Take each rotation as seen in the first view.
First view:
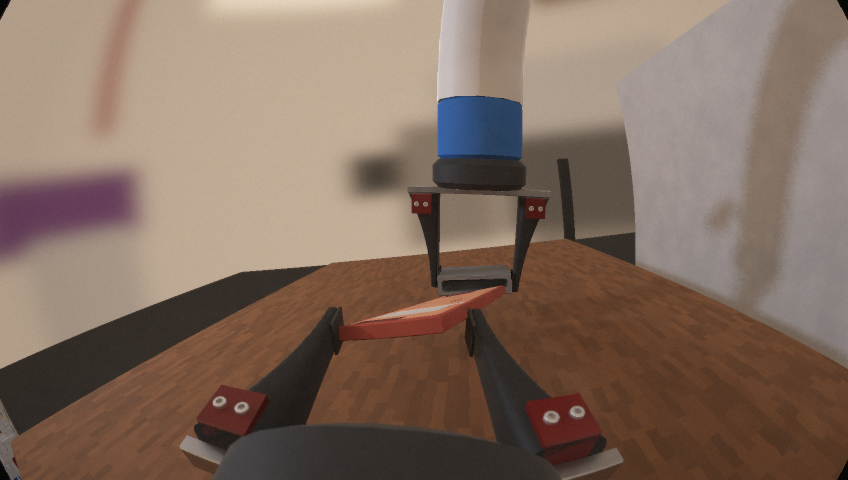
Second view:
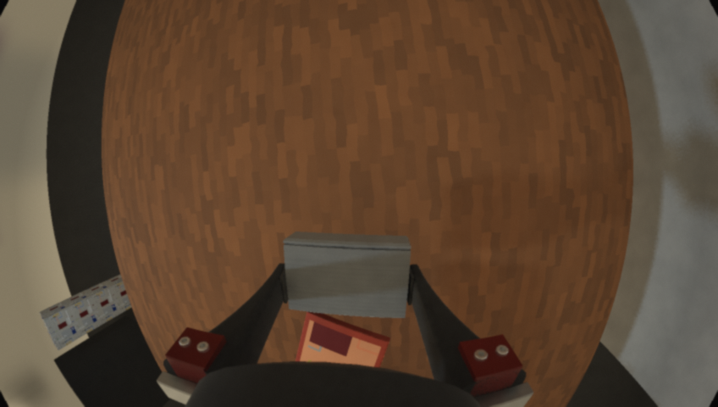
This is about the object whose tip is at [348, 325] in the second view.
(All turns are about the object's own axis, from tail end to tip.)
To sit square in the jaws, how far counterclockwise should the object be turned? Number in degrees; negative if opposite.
-12.1
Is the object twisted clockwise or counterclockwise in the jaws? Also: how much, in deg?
12.1° counterclockwise
